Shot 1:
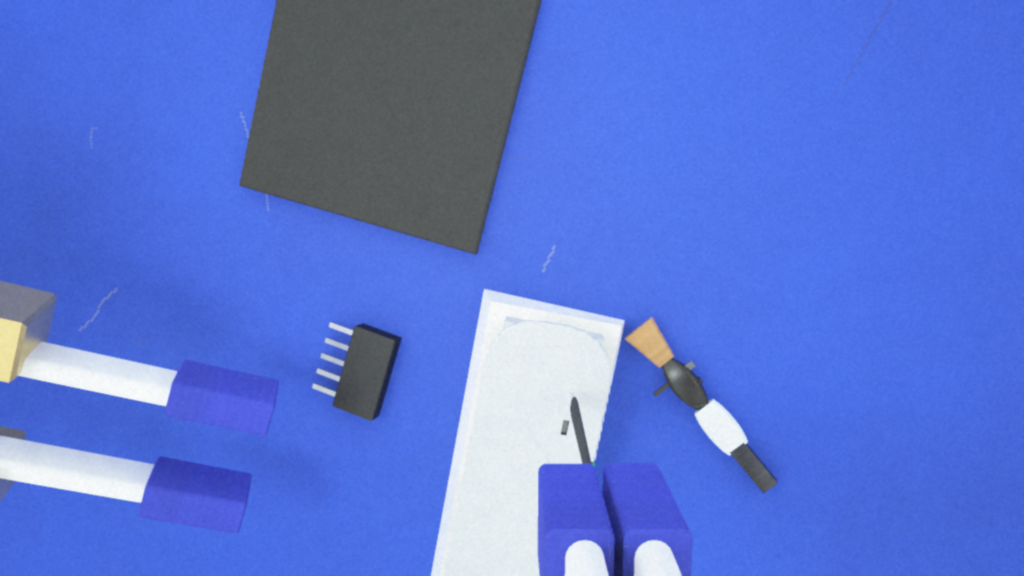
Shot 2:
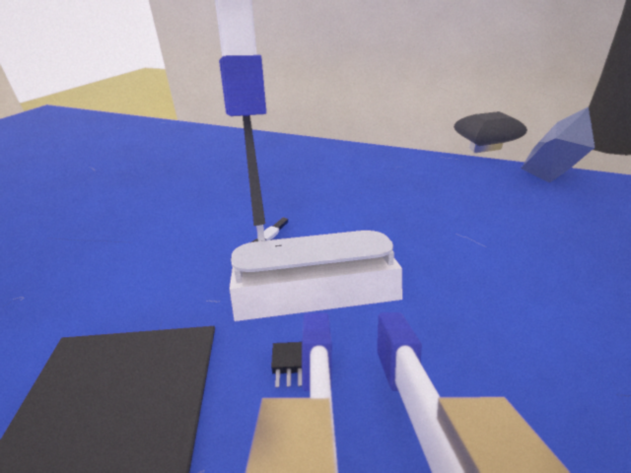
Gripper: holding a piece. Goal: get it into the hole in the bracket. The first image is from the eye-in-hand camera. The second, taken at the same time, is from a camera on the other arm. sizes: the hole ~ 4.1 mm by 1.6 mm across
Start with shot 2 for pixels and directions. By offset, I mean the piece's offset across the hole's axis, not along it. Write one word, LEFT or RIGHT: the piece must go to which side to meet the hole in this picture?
RIGHT
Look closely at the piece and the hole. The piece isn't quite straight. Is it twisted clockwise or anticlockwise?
anticlockwise
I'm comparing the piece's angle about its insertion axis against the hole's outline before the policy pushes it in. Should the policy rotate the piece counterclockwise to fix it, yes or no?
No.
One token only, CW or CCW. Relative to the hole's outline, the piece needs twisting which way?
CW
